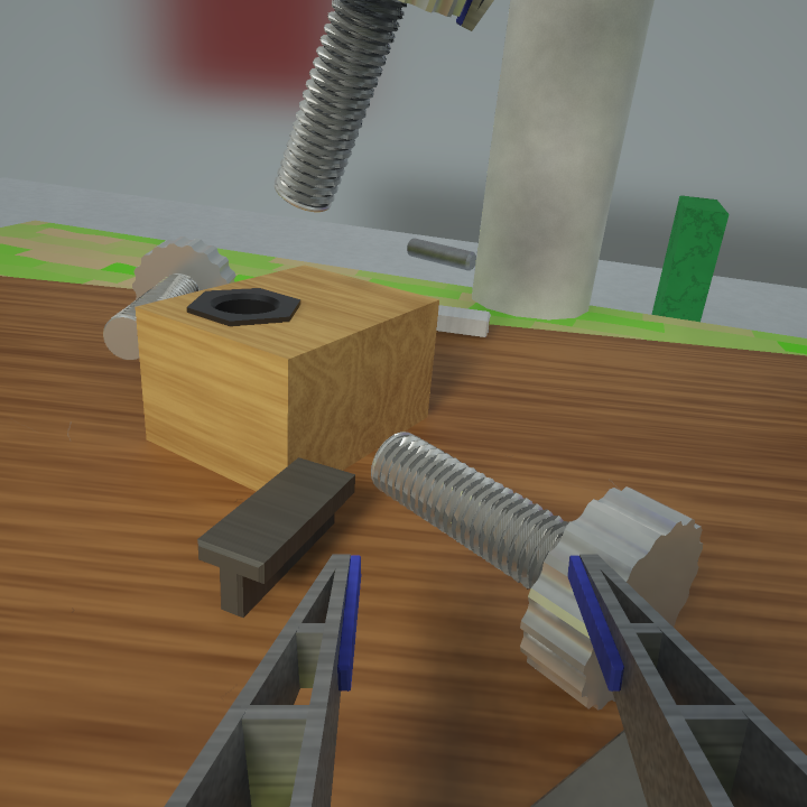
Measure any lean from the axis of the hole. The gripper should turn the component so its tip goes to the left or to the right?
So the tip goes to the right.
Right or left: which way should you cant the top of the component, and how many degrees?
Left, 16 degrees
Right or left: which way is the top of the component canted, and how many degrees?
Right, 16 degrees
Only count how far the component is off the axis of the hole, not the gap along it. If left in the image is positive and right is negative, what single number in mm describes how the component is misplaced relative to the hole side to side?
-18.7 mm
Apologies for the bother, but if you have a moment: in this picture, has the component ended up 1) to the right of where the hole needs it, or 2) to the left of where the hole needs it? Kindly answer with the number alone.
1
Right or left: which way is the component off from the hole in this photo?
It's off to the right.
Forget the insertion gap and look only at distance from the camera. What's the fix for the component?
Move it away from the camera.
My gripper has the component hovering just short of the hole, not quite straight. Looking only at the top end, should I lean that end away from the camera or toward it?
Away from the camera.
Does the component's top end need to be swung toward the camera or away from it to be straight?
The top end needs to be swung away from the camera.
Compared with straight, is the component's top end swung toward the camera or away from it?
The top end is swung toward the camera.
